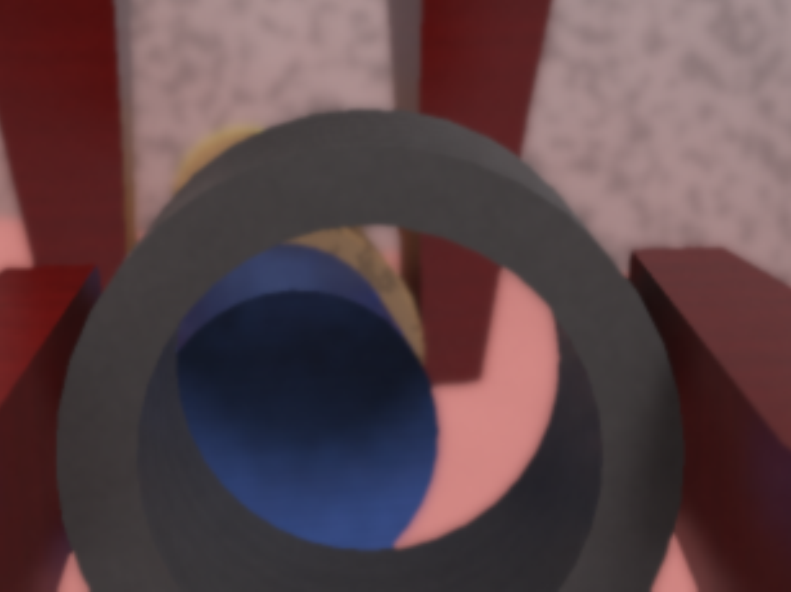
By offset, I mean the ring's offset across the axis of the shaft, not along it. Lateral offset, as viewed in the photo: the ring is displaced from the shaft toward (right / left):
Right
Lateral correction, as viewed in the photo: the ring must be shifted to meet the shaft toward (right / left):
Left
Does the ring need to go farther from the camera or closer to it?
Farther from the camera, by 7.0 mm.
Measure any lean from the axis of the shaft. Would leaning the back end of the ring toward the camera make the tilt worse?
No
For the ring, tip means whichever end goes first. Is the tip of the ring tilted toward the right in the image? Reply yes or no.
yes
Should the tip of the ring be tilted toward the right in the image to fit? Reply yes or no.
no
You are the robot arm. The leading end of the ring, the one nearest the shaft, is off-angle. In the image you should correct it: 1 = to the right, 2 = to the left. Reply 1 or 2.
2
